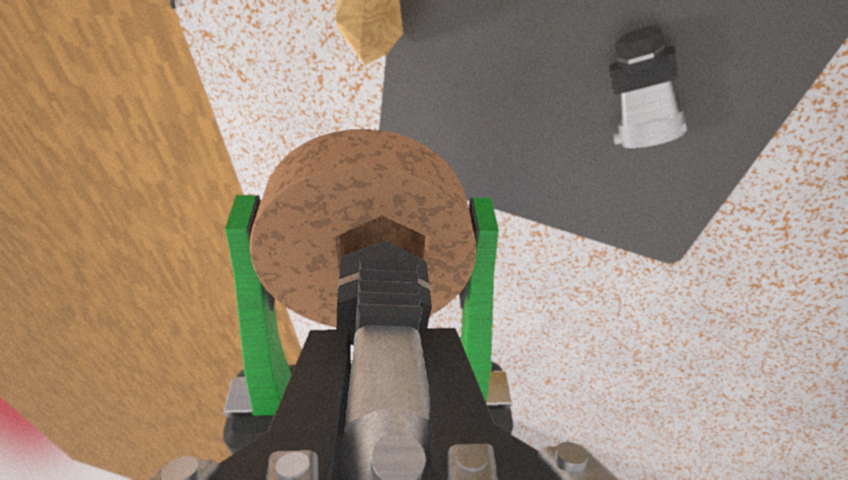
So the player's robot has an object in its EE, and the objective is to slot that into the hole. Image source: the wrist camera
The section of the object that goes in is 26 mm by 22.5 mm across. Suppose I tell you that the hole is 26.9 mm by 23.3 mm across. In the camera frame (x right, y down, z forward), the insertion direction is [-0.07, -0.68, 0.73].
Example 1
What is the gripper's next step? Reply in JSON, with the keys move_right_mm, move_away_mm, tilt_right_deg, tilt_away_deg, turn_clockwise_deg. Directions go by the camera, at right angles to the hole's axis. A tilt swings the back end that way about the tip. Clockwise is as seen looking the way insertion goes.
{"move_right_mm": 0.1, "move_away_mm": -1.7, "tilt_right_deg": -1, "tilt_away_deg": 1, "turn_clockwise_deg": -5}
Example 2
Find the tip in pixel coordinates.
(382, 275)
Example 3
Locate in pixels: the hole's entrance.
(382, 256)
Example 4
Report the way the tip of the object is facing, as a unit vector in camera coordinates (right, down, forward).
[-0.08, -0.66, 0.75]
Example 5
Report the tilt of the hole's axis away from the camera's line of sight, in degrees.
42.8
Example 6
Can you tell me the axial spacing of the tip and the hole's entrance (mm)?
5.8
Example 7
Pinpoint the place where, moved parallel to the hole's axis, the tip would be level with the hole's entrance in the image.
(382, 260)
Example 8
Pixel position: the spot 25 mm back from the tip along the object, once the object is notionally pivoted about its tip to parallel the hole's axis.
(382, 350)
